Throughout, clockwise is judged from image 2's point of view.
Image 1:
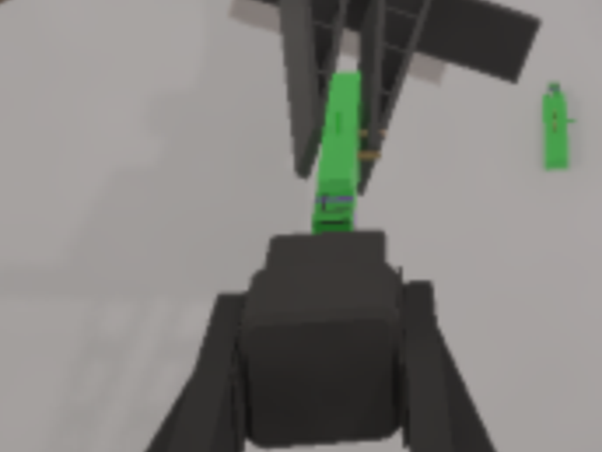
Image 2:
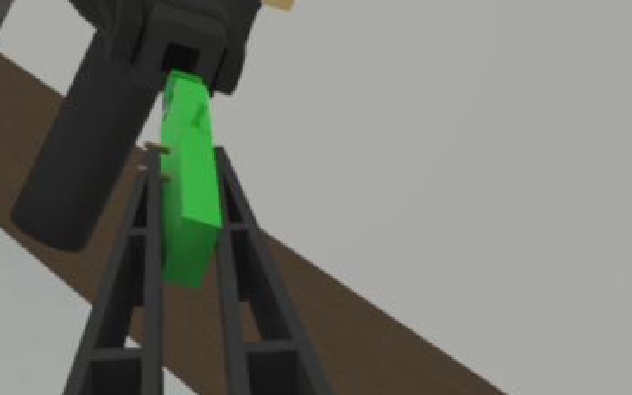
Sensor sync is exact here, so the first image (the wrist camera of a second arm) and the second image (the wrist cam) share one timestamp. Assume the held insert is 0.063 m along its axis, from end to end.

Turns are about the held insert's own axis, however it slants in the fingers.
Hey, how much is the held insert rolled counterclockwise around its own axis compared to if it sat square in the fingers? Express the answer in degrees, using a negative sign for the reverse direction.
-21
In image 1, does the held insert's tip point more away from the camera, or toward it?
toward
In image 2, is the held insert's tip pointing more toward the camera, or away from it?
away
